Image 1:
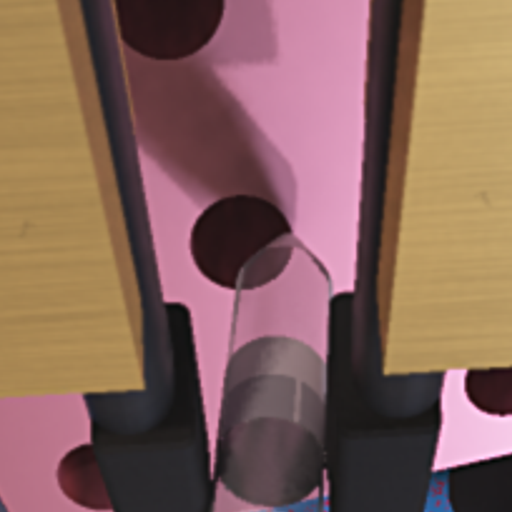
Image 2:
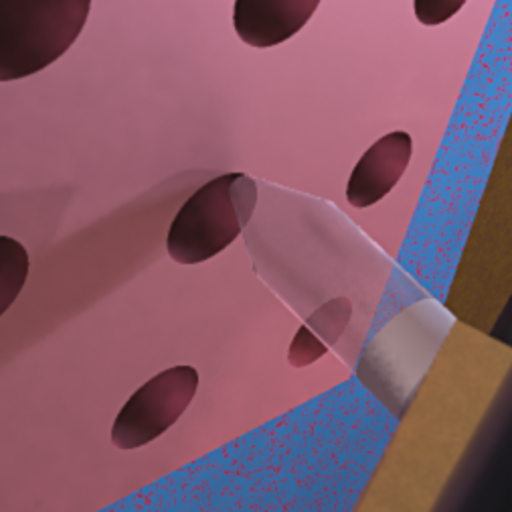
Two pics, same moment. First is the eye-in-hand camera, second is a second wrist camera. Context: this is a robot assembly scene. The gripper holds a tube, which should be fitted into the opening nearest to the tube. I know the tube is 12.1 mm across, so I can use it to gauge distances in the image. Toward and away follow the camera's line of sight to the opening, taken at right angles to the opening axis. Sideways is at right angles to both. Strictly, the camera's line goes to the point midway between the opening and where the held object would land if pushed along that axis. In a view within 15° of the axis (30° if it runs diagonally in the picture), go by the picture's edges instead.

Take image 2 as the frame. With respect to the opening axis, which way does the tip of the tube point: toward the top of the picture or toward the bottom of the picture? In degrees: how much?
up, 6 degrees

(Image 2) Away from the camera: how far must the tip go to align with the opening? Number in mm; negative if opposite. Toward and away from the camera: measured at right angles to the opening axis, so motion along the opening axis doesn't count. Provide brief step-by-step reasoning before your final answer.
Image 2: tip at [239, 185], opening at [213, 218]
Image 1: tip at [288, 244], opening at [241, 244]
Let g be the gap along the axis, d the offset away from image 2's camera, and s the offset downward in image 2
s ≈ -5.0 mm
In image 2 it looks -0.4 mm out along the axis: 0.84 g + 0.55 d + 0.01 s = -0.4
In image 1 it looks 6.0 mm across the axis (right is positive): -0.43 d - 0.9 s = 6.0
Solving: g = 1.9 mm, d = -3.5 mm
So: +3.5

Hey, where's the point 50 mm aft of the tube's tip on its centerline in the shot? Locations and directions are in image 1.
[266, 499]

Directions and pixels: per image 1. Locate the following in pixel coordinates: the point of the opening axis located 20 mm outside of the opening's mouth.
[245, 338]

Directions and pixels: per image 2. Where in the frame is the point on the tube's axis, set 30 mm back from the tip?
[403, 344]

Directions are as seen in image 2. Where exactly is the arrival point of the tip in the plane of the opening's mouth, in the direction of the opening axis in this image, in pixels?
[230, 177]

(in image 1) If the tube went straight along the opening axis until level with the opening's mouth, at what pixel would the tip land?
[287, 236]

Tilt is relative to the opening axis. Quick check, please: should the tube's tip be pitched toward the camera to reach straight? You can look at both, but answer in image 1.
Yes

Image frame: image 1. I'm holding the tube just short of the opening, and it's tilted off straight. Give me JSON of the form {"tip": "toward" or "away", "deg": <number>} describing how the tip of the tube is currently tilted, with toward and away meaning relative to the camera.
{"tip": "away", "deg": 2}
